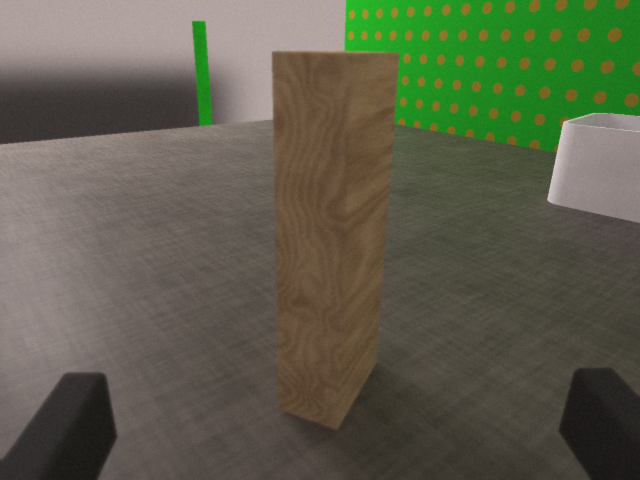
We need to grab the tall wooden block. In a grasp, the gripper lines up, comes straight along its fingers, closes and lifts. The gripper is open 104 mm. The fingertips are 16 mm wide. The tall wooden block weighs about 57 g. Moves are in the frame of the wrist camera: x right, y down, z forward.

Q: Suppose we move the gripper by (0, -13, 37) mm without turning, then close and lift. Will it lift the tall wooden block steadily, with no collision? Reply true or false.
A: false
